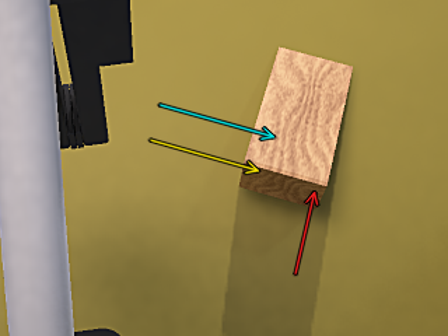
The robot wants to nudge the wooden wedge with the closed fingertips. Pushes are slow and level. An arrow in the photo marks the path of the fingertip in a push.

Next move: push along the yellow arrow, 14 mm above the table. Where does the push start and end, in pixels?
From (150, 140) to (257, 170)

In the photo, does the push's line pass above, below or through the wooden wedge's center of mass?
Below it

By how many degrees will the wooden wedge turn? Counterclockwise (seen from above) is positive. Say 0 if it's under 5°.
23
